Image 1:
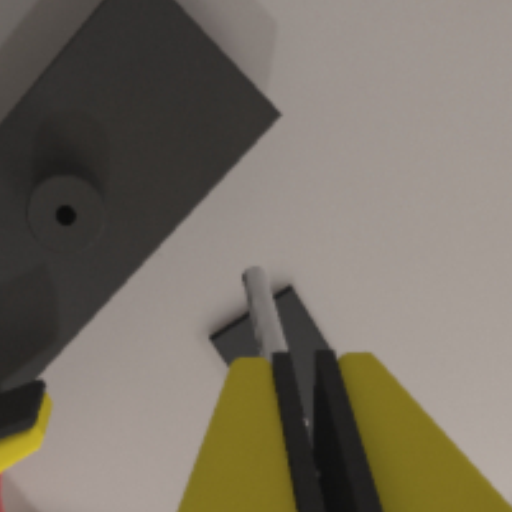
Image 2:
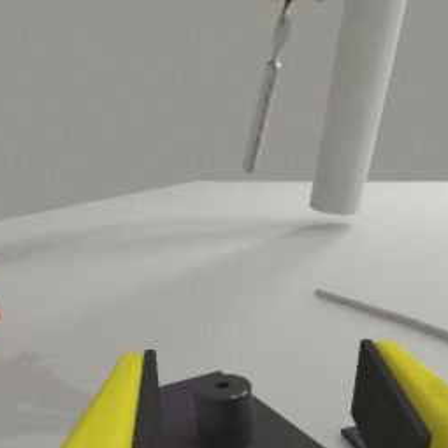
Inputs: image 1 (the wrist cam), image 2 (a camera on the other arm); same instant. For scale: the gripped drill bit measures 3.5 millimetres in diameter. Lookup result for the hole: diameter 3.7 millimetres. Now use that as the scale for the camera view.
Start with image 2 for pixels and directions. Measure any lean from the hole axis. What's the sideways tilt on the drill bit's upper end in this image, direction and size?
Right, 16°
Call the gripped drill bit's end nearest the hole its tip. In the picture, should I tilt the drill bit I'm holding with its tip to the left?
No
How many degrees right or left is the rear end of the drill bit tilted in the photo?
16° right.
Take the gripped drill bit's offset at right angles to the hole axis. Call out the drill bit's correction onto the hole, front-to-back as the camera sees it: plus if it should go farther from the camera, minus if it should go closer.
-27 mm
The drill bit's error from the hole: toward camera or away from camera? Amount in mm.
Away from camera, 27 mm.
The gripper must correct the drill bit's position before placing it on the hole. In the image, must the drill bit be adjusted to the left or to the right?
To the left
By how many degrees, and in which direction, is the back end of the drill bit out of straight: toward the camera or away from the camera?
4°, toward the camera
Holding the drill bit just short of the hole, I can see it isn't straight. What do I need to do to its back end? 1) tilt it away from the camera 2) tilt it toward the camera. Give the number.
1
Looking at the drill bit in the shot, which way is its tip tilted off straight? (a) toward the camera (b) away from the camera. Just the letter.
b
